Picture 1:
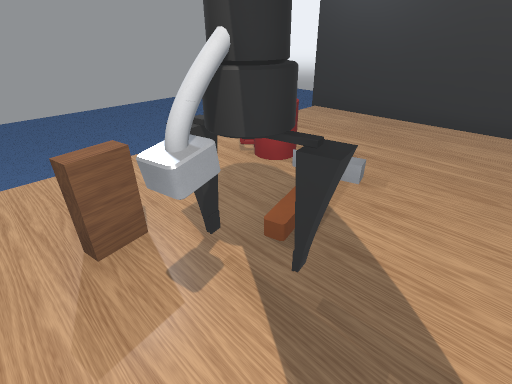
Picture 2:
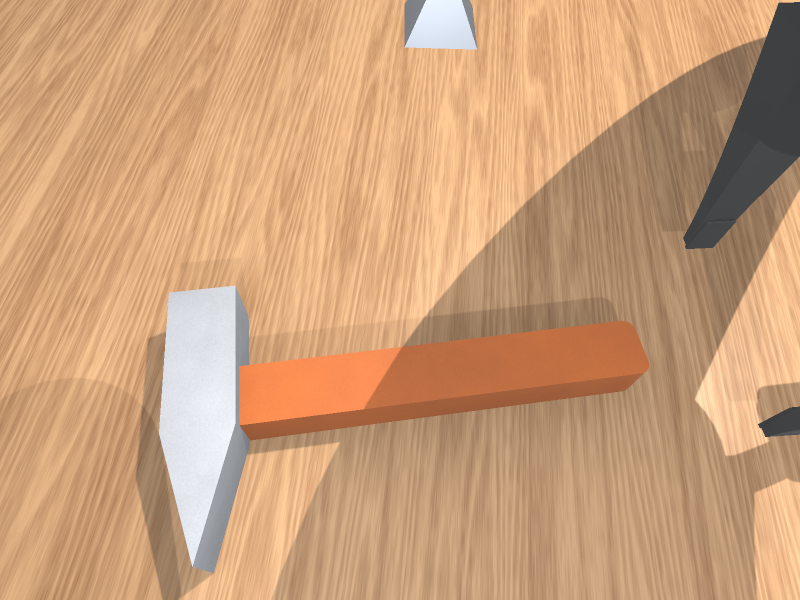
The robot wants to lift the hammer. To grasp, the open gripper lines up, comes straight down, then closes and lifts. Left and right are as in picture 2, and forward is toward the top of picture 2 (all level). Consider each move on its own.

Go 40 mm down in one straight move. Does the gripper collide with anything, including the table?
Yes

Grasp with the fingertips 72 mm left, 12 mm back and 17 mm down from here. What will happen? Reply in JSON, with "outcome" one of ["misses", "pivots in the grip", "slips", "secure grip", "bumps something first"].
{"outcome": "pivots in the grip"}
